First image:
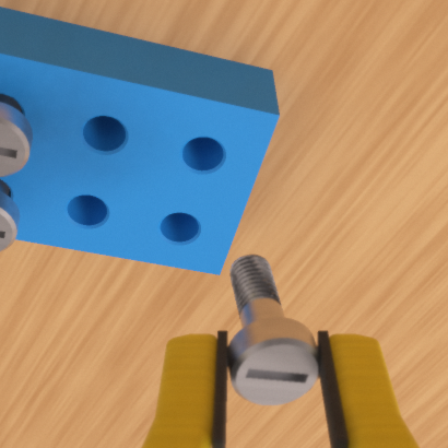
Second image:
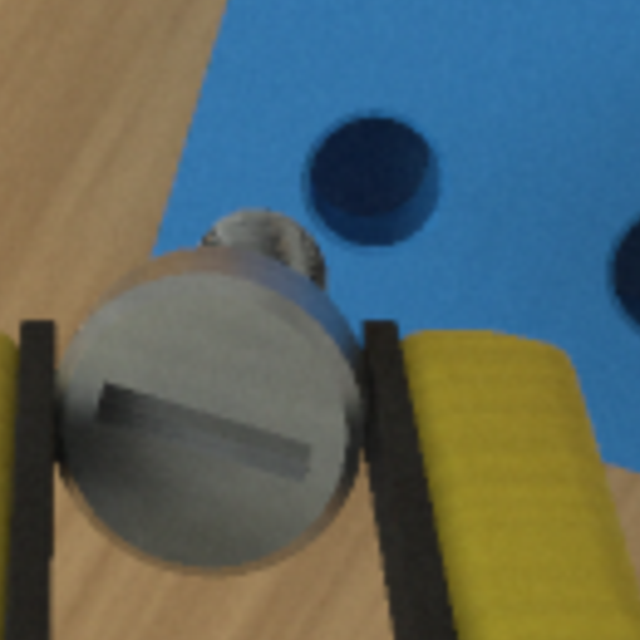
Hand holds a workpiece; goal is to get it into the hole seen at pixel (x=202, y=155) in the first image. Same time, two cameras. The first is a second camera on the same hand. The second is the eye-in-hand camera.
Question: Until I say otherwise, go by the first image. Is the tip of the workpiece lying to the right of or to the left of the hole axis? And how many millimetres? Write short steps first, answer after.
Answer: Tip at x=249, y=269, hole at x=202, y=155
Gap along the axis ≈ 28.4 mm
Pushed straight in, it lands at x=239, y=153
Its miss has a component of 36.3 px to the right
Scale that way ≈ 6.0 px/mm
Offset = 36.3 / 6.0 = 6.0 mm
Final answer: Right, 6.0 mm
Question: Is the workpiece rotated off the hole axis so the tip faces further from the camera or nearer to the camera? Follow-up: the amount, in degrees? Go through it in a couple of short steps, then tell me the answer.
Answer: If it were straight, the workpiece would be seen about 43° from end-on
It's seen about 38° from end-on
Its back end leans 43 - 38 = 5° nearer to the camera, so its tip points further from the camera
Final answer: Further, 5°
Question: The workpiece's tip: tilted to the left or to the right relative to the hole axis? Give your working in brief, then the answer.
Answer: Tip at x=249, y=269
20 mm back along its center line: x=274, y=366
If it were straight, that would be at x=259, y=379
The difference has a component of 15.7 px to the right
At about 8.03 px/mm, that's 15.7 / 8.03 = 2.0 mm
Its back end leans asin(2.0 / 20) = 6° that way, so its tip points to the left
Final answer: Left
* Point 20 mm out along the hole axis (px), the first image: x=205, y=233
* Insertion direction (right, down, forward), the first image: [-0.05, -0.67, 0.74]
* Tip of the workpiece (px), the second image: x=260, y=274
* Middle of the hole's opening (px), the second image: x=375, y=183
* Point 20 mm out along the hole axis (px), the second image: x=393, y=240
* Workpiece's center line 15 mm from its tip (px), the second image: x=223, y=377
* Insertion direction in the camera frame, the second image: [0.05, -0.08, 0.99]
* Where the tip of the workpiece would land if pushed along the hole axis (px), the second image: x=259, y=186
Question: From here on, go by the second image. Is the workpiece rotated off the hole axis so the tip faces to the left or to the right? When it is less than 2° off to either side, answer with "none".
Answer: Right
